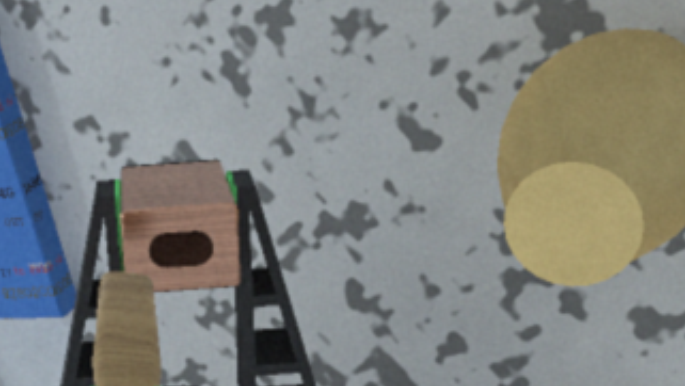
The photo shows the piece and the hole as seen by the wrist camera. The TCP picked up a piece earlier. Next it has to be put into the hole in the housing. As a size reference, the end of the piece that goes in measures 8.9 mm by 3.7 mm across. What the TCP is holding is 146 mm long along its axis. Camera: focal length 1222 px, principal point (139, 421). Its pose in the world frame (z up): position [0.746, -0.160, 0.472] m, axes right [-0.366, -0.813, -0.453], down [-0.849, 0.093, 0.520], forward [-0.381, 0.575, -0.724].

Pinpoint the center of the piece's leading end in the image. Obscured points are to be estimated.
(126, 278)
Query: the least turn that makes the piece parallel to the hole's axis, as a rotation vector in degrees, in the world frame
[-2, -4, -2]
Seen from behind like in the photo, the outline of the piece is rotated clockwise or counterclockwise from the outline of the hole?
clockwise
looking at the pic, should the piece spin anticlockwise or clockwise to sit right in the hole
anticlockwise
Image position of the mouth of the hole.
(181, 249)
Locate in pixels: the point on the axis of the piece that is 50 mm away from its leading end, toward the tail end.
(127, 358)
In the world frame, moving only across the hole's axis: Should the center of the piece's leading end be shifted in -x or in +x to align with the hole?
-x
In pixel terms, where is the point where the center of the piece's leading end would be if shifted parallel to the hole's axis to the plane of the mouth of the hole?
(126, 253)
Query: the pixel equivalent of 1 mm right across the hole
5.5
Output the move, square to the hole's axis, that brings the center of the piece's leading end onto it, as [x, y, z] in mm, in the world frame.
[-3.0, -8.3, -4.8]
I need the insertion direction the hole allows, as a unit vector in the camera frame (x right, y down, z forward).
[-0.01, -0.40, 0.91]
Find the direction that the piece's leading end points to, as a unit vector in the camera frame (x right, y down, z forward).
[-0.01, -0.32, 0.95]
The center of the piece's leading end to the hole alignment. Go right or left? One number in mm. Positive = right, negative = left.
10.0
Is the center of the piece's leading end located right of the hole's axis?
No
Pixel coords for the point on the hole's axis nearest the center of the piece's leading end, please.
(185, 274)
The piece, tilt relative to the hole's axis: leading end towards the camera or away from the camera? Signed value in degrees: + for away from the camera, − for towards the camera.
5
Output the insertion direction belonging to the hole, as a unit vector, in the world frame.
[0.00, 0.50, -0.87]
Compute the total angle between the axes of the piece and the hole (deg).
5°
